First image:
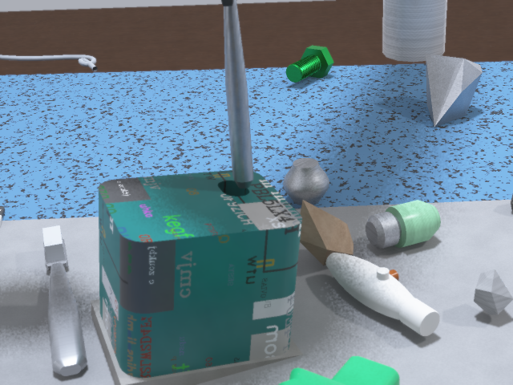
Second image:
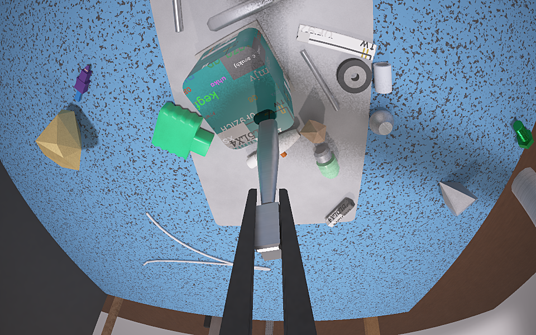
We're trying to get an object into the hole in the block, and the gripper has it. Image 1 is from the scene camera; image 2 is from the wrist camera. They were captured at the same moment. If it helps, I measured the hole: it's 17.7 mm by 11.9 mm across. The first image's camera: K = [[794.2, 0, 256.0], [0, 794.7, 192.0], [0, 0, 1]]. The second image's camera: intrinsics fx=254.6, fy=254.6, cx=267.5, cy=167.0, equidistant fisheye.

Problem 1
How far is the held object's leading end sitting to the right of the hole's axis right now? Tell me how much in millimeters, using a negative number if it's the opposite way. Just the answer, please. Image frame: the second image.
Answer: +3
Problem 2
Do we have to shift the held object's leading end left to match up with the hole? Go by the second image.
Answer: yes
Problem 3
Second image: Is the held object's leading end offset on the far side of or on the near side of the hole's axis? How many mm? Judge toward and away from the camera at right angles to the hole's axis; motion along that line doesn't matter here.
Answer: 4 mm to the far side
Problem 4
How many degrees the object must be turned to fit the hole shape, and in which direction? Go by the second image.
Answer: 13° counterclockwise
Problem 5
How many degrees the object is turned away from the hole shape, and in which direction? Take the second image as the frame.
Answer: 13° clockwise
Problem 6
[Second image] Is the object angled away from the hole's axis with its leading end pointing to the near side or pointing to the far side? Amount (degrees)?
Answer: 8 degrees to the far side
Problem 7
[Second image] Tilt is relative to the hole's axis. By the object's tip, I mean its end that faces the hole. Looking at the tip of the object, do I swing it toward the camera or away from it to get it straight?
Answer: Toward
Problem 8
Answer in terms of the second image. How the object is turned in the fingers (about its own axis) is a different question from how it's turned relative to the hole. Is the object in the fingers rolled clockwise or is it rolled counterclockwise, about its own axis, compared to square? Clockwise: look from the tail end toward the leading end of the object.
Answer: counterclockwise
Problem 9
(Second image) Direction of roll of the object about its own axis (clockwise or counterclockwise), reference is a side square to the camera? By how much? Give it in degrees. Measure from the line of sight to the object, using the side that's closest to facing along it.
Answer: 15 degrees counterclockwise
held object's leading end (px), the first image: x=243, y=185
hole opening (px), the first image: x=233, y=188
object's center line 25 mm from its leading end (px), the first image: x=239, y=130
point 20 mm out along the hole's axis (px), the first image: x=236, y=144
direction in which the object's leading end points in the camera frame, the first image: [0.06, 0.93, 0.37]
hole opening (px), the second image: x=264, y=117
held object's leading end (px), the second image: x=267, y=122
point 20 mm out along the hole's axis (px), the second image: x=264, y=132
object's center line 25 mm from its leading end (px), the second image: x=267, y=138
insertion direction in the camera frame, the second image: [0.01, -0.69, 0.72]
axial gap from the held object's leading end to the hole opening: 1 mm
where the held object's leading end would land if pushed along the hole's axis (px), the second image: x=268, y=121
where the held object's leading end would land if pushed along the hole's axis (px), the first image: x=243, y=187
